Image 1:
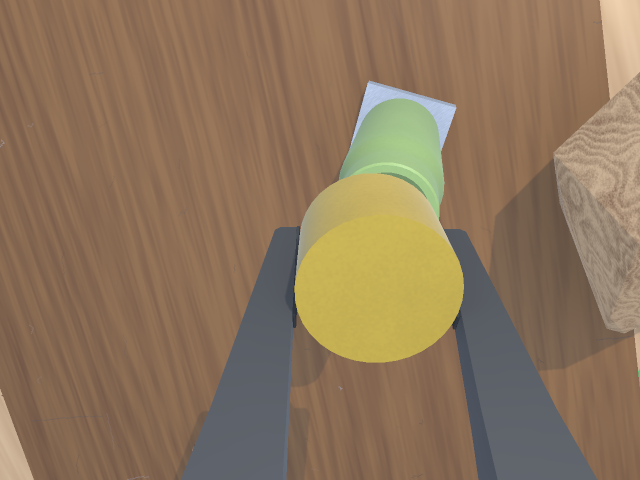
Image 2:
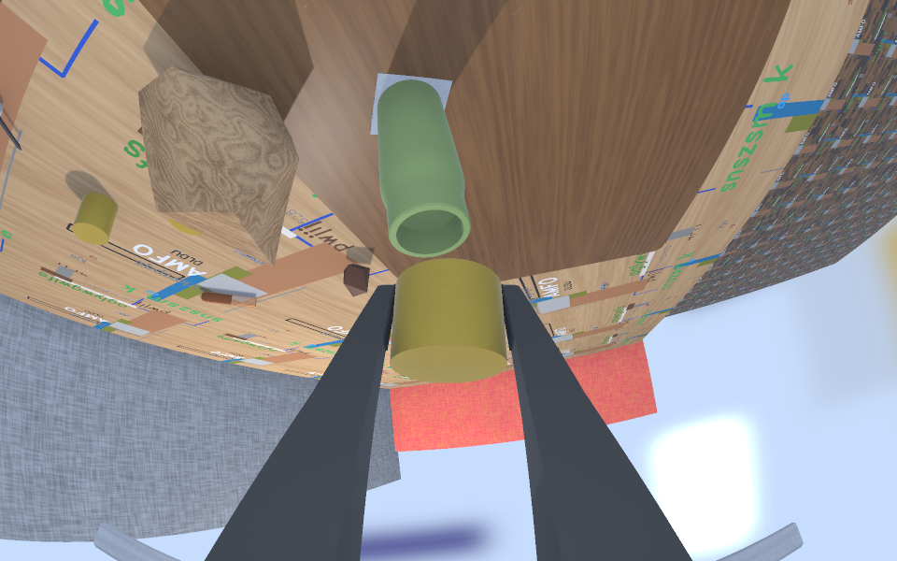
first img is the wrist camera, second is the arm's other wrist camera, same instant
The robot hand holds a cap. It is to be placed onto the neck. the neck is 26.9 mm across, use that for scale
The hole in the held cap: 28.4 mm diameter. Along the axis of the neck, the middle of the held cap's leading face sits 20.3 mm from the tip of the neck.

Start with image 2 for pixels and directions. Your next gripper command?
Tilt the cap's rear end 9° right, pivoting on its leading end. Move the cap 2.5 mm left and 1.7 mm toward the camera. Then guide it straight on.
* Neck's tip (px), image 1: [386, 213]
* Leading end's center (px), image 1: [369, 239]
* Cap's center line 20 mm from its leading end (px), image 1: [376, 282]
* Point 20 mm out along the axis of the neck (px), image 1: [380, 246]
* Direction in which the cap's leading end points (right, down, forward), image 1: [0.01, -0.41, 0.91]
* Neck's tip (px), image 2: [430, 233]
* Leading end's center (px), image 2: [448, 288]
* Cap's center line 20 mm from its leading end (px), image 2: [448, 352]
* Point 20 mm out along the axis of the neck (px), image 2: [439, 286]
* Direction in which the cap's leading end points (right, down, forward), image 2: [0.00, -0.85, 0.53]
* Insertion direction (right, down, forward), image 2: [-0.16, -0.84, 0.53]
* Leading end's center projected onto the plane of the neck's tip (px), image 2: [438, 235]
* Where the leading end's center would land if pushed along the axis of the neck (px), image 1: [376, 207]
